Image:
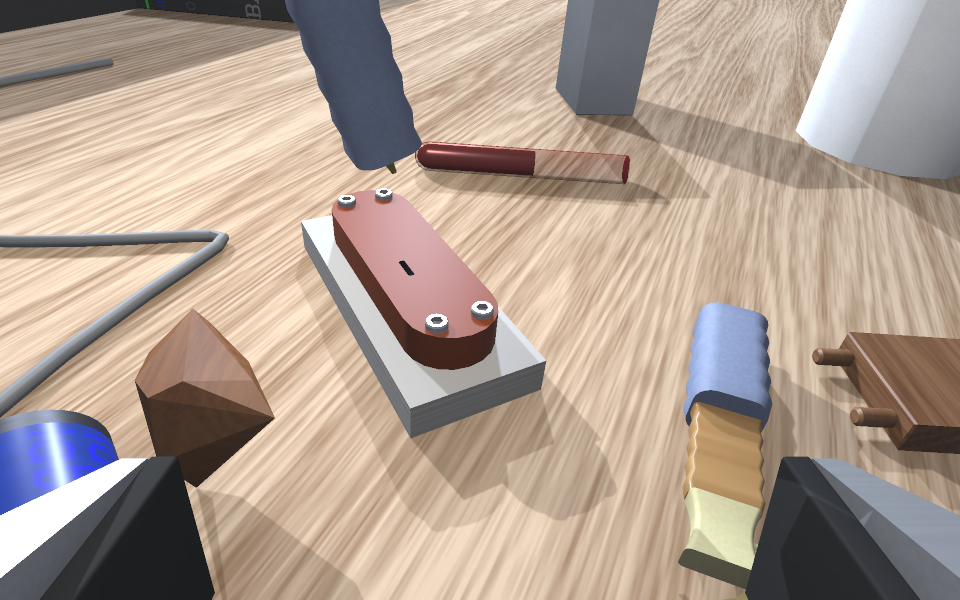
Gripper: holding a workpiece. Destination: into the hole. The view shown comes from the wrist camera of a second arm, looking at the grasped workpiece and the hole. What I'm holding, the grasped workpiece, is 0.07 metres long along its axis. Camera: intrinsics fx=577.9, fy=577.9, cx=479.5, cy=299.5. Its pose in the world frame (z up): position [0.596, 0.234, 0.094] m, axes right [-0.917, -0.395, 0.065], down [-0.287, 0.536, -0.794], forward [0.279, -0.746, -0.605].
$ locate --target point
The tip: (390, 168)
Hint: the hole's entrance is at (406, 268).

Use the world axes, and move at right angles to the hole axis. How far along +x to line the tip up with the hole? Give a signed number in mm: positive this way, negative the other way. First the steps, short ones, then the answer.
Move right ≈ 3.0 mm, along [-0.86, -0.50, 0.00]
Move to the far side ≈ -0.1 mm, along [0.50, -0.86, 0.00]
x: 3.0 × -0.86 + -0.1 × 0.5 = -2.6 mm
Final answer: -2.6
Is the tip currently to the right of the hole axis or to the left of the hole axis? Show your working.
Tip at (390, 168), hole at (406, 268)
Gap along the axis ≈ 24.7 mm
Pushed straight in, it lands at (393, 268)
Its miss has a component of 13.1 px left
Scale that way ≈ 4.37 px/mm
Offset = 13.1 / 4.37 = 3.0 mm
Final answer: Left
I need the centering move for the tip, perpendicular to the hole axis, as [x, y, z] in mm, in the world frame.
[-2.6, -1.4, 0.0]
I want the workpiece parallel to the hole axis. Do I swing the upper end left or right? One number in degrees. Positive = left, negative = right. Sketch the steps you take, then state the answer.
Tip at (390, 168)
30 mm back along its center line: (337, 16)
If it were straight, that would be at (385, 6)
The difference has a component of 47.9 px left
At about 5.97 px/mm, that's 47.9 / 5.97 = 8.0 mm
Its upper end leans asin(8.0 / 30) = 15° that way, so its tip points right
Final answer: -15
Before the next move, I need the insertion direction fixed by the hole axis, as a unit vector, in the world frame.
[0.00, 0.00, -1.00]
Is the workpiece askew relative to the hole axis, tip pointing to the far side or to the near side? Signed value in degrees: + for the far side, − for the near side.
6
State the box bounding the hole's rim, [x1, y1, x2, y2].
[398, 260, 414, 275]
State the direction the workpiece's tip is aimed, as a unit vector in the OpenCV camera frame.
[0.19, 0.69, 0.70]
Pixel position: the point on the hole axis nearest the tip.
(404, 168)
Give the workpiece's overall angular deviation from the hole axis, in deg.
17
